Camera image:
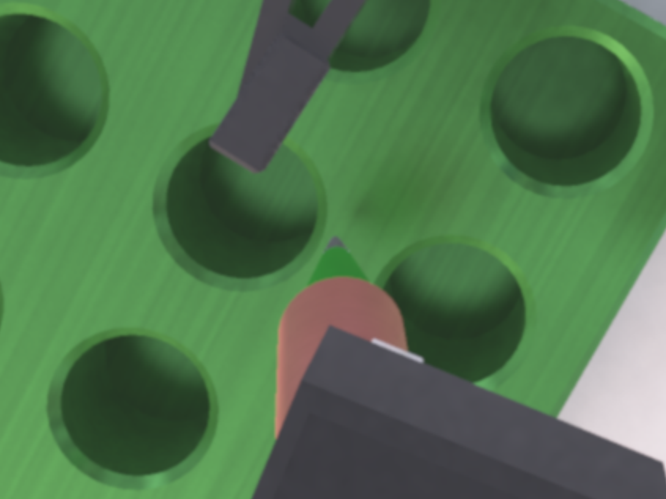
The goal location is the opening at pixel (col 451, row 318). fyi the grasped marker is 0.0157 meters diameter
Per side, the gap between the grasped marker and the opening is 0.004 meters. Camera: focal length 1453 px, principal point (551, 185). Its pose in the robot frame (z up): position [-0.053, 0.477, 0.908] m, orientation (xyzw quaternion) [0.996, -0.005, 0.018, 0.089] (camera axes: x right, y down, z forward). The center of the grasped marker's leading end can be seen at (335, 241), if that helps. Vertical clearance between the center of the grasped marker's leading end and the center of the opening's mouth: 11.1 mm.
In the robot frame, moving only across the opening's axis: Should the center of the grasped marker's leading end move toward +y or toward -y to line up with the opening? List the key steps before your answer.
Move to the right ≈ 16.8 mm, along [1.00, -0.01, 0.00]
Move toward the bottom of the picture ≈ 15.1 mm, along [-0.01, -1.00, 0.00]
y: 16.8 × -0.01 + 15.1 × -1.0 = -15.3 mm
=> -y
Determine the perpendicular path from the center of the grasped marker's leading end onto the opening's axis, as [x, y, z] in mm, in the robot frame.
[16.7, -15.2, 0.0]
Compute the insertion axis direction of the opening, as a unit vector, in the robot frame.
[0.00, 0.00, -1.00]
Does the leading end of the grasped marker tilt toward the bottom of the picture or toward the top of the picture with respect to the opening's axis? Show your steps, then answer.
Leading end at (335, 241)
30 mm back along its center line: (340, 321)
If it were straight, that would be at (309, 291)
The difference has a component of 31.5 px toward the bottom of the picture
At about 7.52 px/mm, that's 31.5 / 7.52 = 4.2 mm
Its back end leans asin(4.2 / 30) = 8° that way, so its leading end points toward the top of the picture
=> Up
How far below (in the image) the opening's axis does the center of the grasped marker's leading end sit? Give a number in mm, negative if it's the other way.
-15.1
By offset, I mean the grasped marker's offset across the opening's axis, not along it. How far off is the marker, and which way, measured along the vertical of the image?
15.1 mm toward the top
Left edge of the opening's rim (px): (376, 318)
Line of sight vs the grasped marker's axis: 20°
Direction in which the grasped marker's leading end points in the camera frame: [-0.16, -0.31, 0.94]
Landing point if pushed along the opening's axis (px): (343, 226)
